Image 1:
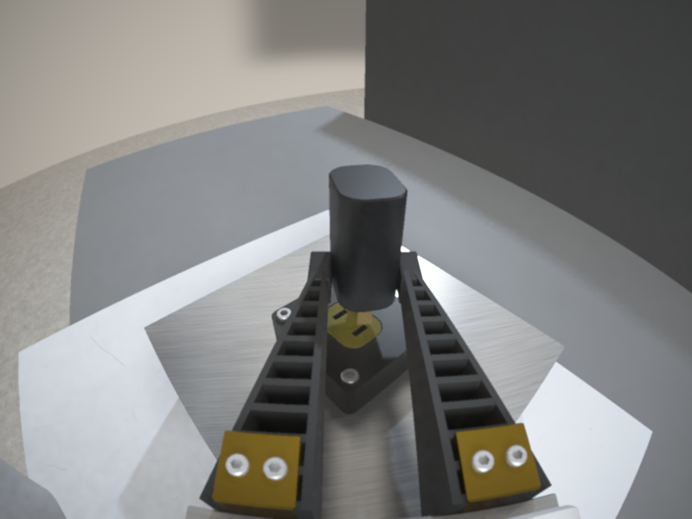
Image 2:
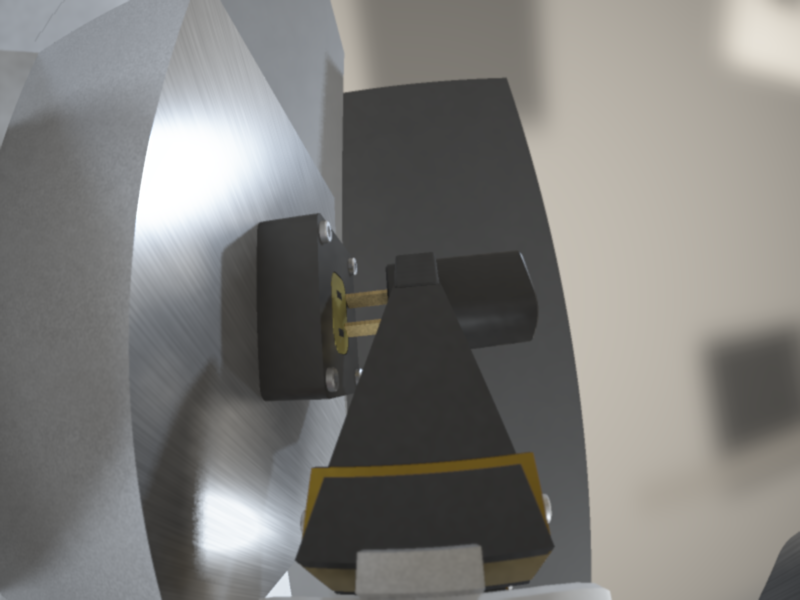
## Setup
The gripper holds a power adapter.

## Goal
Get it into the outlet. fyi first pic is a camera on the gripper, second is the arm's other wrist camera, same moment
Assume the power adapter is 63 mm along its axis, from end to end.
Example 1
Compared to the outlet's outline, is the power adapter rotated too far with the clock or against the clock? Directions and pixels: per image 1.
with
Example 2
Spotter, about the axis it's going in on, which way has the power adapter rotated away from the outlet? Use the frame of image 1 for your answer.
Clockwise
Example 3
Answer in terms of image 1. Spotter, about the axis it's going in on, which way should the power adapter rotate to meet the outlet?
Counterclockwise
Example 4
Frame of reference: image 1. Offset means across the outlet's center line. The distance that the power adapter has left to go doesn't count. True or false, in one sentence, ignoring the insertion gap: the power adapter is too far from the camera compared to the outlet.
True, it is too far from the camera.
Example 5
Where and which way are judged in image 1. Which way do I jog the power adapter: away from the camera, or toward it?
toward
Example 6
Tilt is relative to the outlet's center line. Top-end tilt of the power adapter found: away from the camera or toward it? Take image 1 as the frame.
The top end is tilted 3° away from the camera.
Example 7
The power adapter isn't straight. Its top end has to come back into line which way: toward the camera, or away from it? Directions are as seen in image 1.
toward
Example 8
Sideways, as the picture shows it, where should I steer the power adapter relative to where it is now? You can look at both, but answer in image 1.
Further left
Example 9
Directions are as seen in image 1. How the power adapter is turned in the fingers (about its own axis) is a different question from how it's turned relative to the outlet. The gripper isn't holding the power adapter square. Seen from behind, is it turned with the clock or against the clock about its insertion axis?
It's turned against the clock.
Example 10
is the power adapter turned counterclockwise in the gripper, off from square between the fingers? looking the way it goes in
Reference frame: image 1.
yes
